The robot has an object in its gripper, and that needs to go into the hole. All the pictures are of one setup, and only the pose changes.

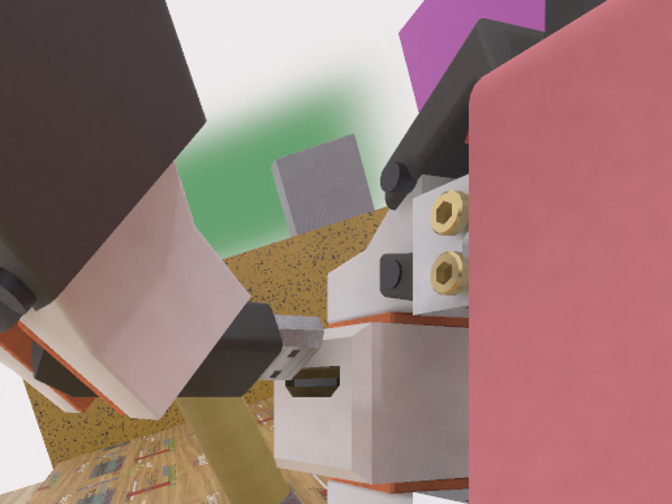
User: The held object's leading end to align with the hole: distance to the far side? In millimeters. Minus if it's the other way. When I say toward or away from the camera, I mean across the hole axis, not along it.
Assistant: 0.0
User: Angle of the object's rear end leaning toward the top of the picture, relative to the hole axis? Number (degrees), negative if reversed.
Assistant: 0
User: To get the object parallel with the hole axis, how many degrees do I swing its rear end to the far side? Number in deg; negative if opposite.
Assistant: -2
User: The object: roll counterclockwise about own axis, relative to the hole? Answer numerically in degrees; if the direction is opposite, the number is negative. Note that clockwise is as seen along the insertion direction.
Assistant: 31
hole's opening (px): [310, 382]
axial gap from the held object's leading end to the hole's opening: 2.0 mm

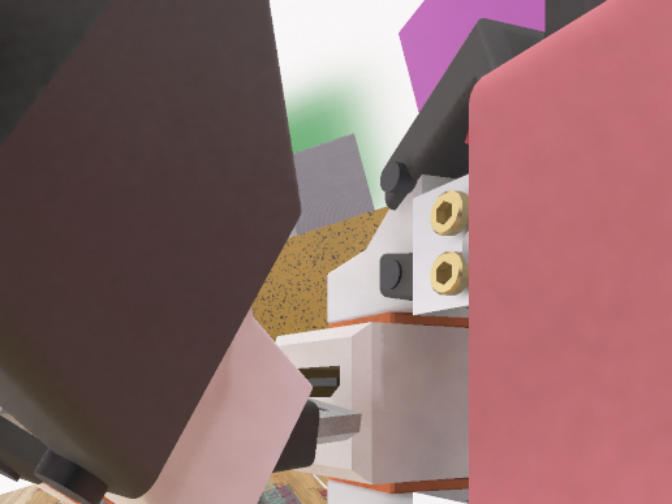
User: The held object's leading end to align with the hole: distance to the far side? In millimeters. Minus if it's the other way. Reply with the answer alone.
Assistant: 10.6
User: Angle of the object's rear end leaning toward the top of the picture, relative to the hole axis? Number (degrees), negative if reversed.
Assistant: -4
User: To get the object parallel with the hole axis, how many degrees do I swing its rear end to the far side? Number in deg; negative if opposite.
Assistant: 7
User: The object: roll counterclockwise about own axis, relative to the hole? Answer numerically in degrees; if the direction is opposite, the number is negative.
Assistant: -12
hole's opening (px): [310, 382]
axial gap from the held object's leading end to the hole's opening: 5.8 mm

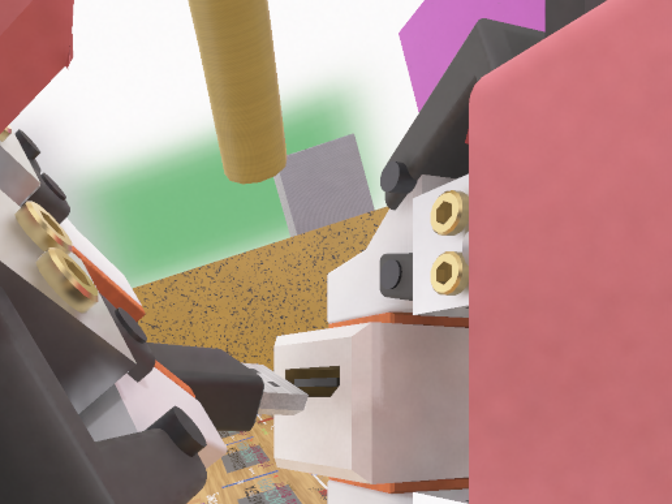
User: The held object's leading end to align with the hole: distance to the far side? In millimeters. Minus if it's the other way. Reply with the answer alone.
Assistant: -1.3
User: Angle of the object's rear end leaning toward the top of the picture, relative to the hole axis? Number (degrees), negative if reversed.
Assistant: 3
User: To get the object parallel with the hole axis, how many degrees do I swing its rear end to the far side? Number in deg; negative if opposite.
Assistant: 0
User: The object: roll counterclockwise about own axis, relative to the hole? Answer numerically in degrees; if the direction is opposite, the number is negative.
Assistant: -22
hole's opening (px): [310, 382]
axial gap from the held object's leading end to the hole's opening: 4.9 mm

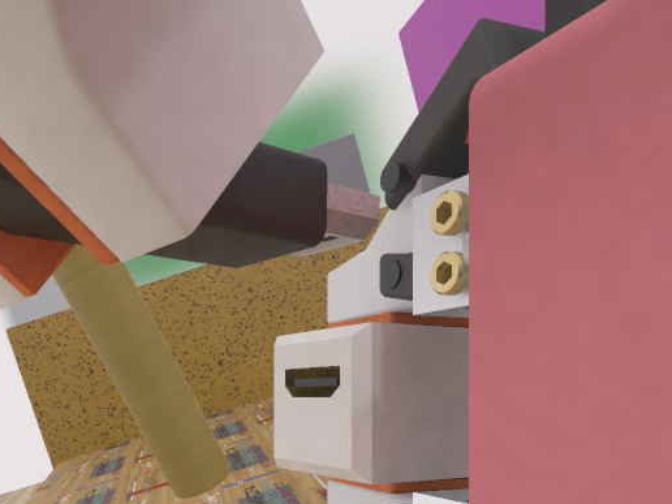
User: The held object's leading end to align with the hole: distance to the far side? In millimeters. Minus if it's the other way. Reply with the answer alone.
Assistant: 22.3
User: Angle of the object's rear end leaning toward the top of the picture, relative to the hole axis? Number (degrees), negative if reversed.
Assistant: 2
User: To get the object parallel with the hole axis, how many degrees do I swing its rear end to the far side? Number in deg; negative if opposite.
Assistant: 7
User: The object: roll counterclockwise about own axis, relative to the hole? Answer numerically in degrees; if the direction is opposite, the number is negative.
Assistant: 0
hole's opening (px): [310, 382]
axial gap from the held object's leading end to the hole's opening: 16.4 mm
